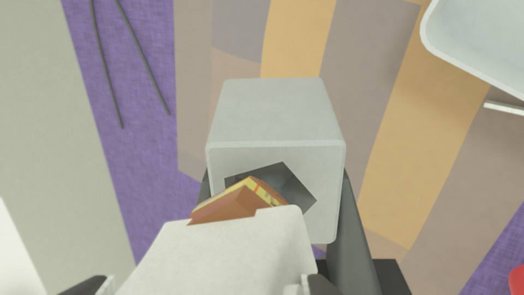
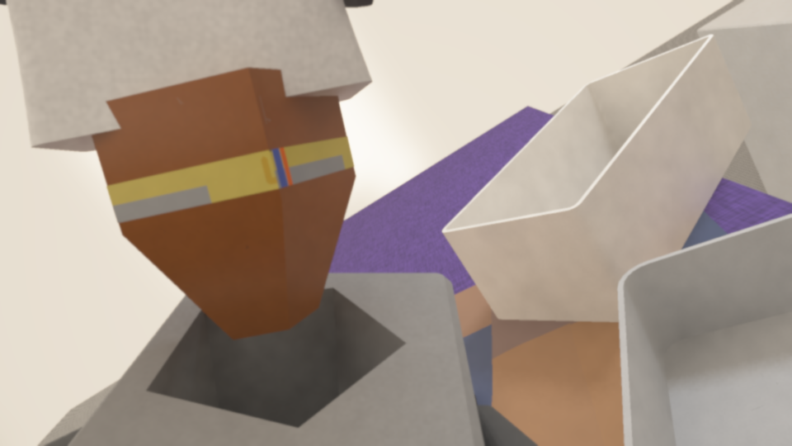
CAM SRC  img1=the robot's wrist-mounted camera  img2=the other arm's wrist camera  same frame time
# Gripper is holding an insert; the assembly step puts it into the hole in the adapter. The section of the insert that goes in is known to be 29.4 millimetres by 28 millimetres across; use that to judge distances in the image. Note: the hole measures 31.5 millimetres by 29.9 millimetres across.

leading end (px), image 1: [262, 198]
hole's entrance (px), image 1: [267, 201]
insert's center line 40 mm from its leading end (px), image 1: [220, 283]
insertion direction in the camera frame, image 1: [0.01, -0.53, 0.85]
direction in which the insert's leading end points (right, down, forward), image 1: [0.22, -0.35, 0.91]
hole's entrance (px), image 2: [280, 343]
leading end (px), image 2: [273, 320]
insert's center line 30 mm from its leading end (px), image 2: [213, 96]
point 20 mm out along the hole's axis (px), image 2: [266, 197]
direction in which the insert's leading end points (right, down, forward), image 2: [0.21, 0.96, 0.17]
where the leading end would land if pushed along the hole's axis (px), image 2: [274, 332]
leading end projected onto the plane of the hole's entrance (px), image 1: [262, 195]
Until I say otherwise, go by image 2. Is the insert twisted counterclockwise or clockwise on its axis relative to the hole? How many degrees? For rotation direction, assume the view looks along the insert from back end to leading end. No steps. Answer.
counterclockwise, 16°
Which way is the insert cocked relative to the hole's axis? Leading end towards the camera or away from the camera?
towards
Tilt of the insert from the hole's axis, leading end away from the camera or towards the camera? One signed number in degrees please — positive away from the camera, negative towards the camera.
-14
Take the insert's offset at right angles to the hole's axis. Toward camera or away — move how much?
3.0 mm toward the camera.
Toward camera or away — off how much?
3.0 mm away from the camera.
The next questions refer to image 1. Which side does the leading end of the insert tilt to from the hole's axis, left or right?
right
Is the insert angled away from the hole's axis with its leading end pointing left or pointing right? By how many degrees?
right, 13°
